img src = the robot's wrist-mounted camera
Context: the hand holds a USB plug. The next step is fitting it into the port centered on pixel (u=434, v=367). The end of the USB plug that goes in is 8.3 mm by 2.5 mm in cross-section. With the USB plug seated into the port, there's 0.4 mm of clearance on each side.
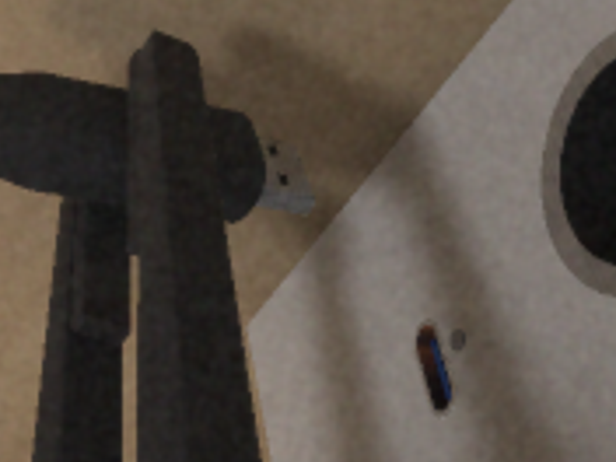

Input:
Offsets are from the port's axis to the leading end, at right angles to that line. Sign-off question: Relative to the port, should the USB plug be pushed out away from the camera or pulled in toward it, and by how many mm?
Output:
In toward the camera, 4.1 mm
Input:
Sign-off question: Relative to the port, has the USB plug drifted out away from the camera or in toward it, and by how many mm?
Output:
Out away from the camera, 4.1 mm
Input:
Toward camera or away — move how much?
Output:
4.1 mm toward the camera.
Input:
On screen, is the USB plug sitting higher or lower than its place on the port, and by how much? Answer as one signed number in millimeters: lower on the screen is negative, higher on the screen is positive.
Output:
+14.0 mm
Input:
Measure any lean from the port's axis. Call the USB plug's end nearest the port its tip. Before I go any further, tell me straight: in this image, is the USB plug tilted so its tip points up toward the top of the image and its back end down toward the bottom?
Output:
Yes
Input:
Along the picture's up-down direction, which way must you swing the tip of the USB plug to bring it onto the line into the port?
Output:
Downward
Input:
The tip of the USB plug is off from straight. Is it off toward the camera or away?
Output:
away
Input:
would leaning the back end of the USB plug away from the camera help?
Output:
yes
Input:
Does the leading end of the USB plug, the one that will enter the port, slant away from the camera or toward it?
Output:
away
